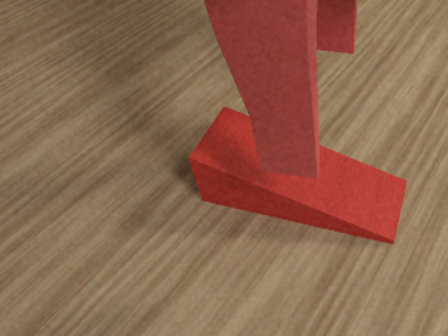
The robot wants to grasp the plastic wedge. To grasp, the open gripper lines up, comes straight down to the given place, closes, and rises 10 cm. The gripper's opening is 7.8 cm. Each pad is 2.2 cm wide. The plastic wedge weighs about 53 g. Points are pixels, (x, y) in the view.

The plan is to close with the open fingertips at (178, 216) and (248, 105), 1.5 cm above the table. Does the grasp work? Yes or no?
Yes
